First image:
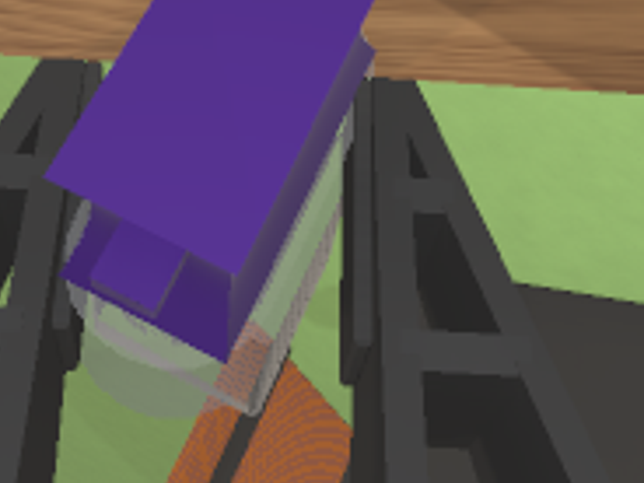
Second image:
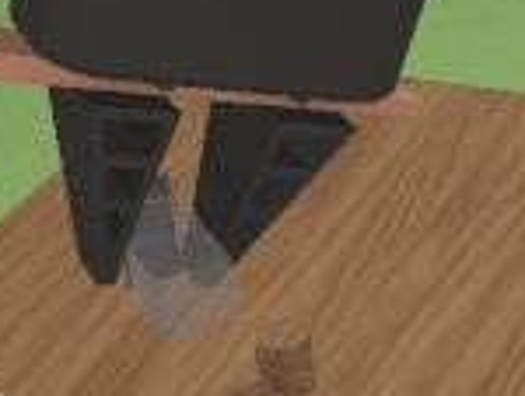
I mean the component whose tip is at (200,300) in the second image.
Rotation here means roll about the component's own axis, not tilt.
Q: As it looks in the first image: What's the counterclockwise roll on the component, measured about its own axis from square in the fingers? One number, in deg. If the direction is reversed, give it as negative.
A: -23
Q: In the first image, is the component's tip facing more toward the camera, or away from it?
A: Away
